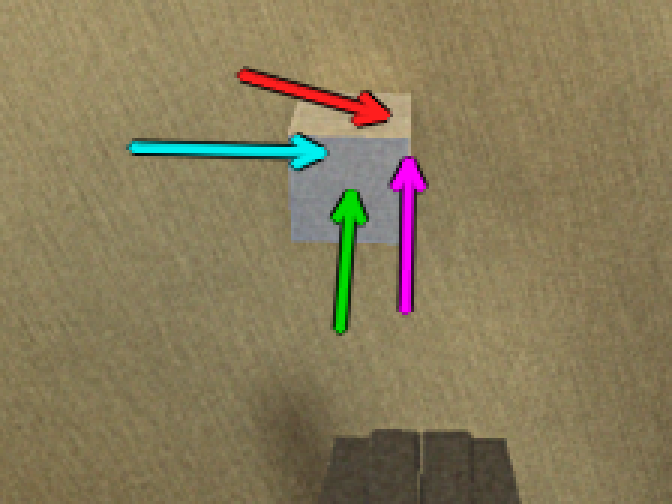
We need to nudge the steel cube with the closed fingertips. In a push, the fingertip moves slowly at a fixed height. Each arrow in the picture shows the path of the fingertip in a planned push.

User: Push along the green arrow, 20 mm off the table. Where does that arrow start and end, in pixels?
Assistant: From [340, 328] to [351, 195]

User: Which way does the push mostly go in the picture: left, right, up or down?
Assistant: up

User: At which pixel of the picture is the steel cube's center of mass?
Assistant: [353, 165]

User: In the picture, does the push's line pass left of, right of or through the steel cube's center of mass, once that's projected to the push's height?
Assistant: Through it

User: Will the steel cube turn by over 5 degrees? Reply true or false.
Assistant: false
